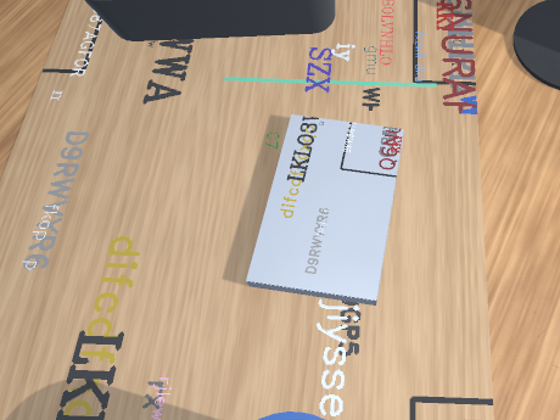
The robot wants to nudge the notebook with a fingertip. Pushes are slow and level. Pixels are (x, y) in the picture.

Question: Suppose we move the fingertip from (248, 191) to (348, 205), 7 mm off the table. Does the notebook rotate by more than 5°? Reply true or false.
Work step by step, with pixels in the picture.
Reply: In the picture, it goes mostly right.
The center of mass is at (330, 203).
The push's line passes through the center of mass.
Pushing right, through the center of mass, slides it with almost no turn.
Answer: false
